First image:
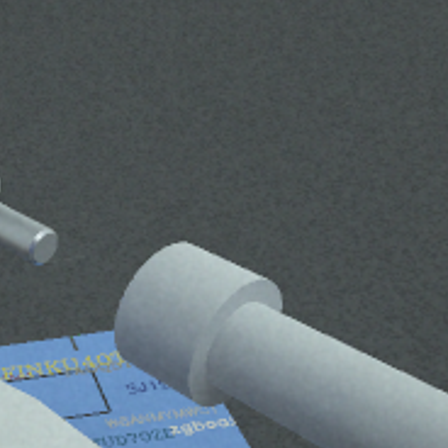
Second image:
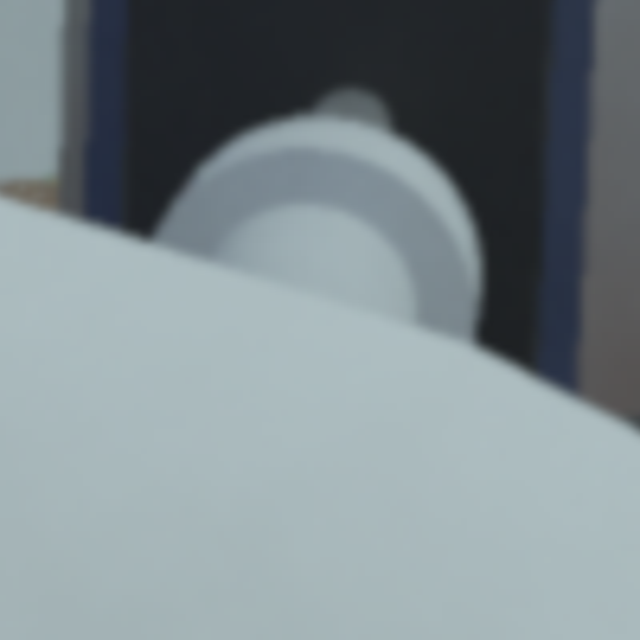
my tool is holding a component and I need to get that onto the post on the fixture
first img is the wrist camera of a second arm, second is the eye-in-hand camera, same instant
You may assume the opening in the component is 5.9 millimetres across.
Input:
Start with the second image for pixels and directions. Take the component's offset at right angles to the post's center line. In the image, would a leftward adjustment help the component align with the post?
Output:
Yes
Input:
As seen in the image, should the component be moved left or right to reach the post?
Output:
Left
